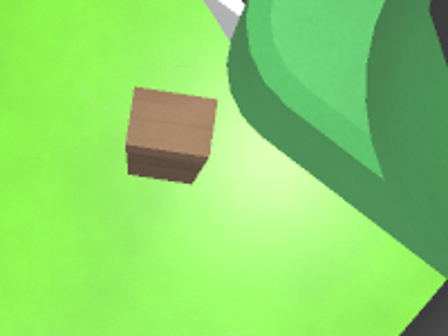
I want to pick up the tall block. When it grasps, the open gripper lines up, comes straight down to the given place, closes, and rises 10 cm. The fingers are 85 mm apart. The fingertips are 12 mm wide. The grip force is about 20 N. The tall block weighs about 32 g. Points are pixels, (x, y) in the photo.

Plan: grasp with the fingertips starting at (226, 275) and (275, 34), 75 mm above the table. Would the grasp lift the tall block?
No
